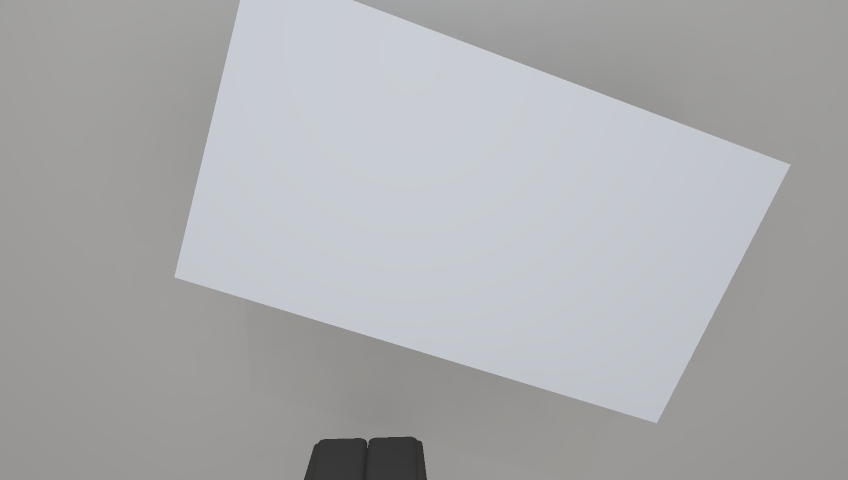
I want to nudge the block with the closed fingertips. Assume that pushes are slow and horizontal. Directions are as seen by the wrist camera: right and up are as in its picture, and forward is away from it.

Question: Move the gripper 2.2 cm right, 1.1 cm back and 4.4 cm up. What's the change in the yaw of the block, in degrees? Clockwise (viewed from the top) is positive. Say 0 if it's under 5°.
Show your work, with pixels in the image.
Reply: The push goes from (369, 462) to (476, 256).
In the image, it goes mostly up.
The center of mass is at (467, 202).
The push's line passes right of the center of mass.
Pushing up, right of the center of mass, turns it counterclockwise.
Answer: -20

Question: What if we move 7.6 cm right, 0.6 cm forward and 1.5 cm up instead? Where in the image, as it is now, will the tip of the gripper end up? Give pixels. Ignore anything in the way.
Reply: (711, 383)
